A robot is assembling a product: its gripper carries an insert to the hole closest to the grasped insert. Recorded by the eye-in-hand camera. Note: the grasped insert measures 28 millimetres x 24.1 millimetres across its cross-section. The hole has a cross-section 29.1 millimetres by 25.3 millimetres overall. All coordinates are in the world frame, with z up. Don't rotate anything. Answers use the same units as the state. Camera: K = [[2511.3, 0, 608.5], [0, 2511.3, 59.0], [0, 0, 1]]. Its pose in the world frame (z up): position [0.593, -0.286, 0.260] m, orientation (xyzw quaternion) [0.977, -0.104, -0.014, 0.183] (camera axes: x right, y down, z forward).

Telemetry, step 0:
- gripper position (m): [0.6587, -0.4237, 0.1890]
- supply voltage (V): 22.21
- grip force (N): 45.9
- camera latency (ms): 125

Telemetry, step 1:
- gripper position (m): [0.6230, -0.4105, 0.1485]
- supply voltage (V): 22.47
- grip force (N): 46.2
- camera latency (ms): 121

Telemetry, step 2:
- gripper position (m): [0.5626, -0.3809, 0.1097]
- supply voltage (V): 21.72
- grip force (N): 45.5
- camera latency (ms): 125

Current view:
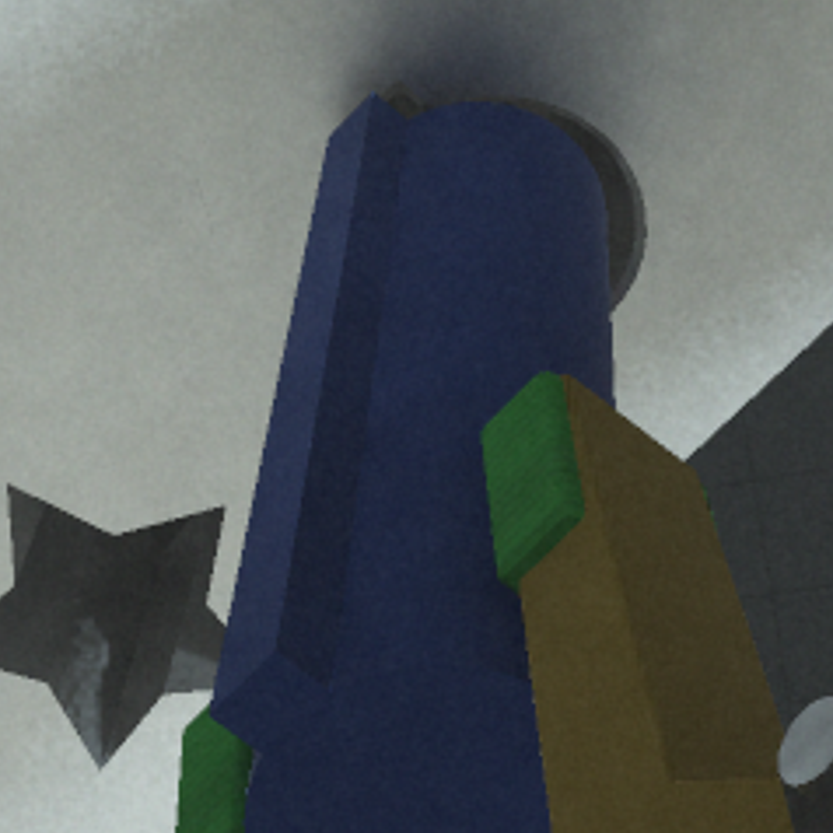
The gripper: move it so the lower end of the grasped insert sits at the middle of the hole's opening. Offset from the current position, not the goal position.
[0.0018, -0.0022, -0.0017]
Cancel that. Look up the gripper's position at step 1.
[0.6230, -0.4105, 0.1485]
